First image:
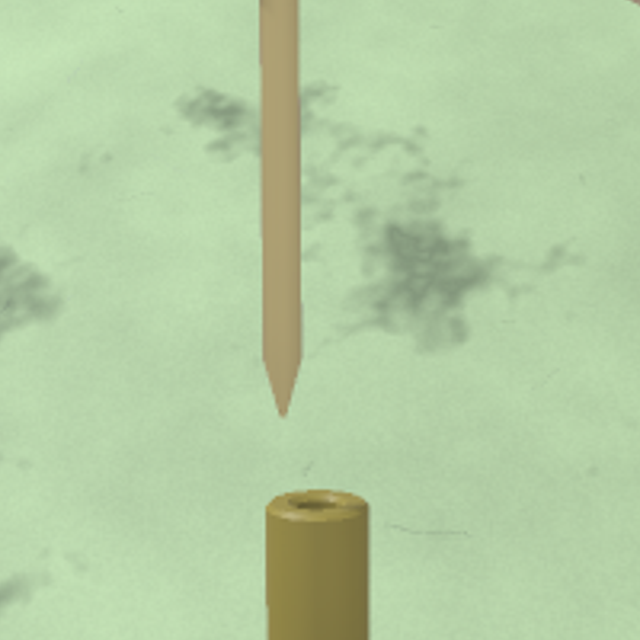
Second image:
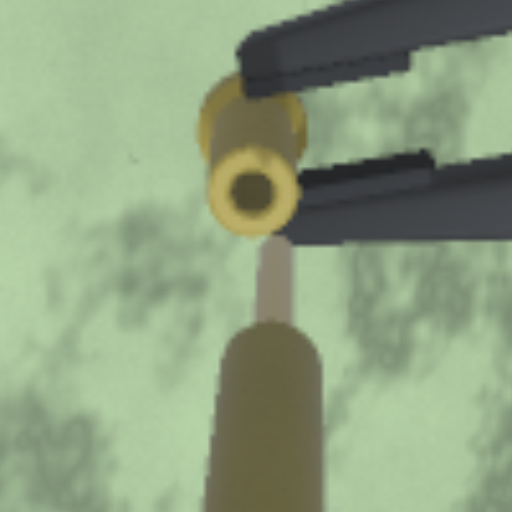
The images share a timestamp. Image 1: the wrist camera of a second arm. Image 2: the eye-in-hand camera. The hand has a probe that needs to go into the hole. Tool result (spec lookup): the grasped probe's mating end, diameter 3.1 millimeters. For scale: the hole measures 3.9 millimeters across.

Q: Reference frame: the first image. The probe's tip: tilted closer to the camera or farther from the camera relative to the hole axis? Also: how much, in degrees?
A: Closer, 1°

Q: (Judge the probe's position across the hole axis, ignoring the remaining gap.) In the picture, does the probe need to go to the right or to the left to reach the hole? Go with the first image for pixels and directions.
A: It needs to go to the right.

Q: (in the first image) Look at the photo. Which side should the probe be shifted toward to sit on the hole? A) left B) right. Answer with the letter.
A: B

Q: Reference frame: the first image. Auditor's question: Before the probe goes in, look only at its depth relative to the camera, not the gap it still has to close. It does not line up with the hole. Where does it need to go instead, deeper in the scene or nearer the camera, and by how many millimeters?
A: Deeper in the scene, 1.6 mm

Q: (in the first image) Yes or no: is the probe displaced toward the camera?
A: Yes
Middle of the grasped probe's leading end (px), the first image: (282,417)
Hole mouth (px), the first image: (317,501)
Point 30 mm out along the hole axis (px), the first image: (314,123)
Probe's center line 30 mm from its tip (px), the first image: (279,30)
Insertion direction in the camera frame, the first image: [0.01, 1.00, 0.07]
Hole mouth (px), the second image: (252,193)
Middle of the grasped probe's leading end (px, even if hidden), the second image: (277,238)
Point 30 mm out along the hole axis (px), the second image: (252,288)
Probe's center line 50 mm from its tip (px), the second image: (267,451)
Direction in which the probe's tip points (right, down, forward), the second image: [0.05, -0.08, 1.00]
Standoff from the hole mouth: 7.1 mm
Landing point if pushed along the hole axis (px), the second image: (276,218)
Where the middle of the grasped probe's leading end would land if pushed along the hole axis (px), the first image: (283,507)

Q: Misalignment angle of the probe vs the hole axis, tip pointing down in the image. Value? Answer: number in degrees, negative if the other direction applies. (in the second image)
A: 0
